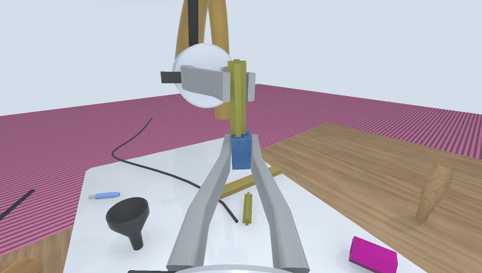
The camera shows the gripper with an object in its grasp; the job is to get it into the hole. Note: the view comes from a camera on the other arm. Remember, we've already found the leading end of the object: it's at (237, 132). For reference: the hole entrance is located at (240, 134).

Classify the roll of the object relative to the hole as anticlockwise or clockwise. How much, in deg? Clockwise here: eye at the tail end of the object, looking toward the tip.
Hard to tell from this view: probably between 9.0° clockwise and 23.0° anticlockwise. I'd look again from closer, or from another side.
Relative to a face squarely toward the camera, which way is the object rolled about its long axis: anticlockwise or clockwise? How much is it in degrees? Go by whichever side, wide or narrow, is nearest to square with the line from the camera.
Can't tell exactly from this view: probably between 21.0° clockwise and 11.0° anticlockwise. A closer look or another angle would help.
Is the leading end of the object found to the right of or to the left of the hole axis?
left
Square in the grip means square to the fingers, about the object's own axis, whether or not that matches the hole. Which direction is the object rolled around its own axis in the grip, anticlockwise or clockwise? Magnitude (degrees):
Can't tell exactly from this view: somewhere between 37.0° clockwise and 6.0° clockwise. A closer look or another angle would help.
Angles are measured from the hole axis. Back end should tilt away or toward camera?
away
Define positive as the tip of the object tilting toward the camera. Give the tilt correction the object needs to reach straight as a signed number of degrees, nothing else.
9.0
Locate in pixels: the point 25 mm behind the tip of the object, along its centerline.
(237, 104)
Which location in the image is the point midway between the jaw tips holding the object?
(239, 87)
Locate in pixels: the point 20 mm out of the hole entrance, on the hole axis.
(240, 110)
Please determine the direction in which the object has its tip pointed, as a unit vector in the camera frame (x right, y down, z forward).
[0.00, 0.83, 0.56]
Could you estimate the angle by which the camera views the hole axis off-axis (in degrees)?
65.4
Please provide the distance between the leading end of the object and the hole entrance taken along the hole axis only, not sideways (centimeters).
0.1
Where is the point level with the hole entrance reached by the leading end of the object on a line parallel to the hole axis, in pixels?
(237, 134)
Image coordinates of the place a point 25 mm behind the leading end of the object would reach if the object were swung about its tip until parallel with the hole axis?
(237, 102)
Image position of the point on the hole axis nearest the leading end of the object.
(240, 132)
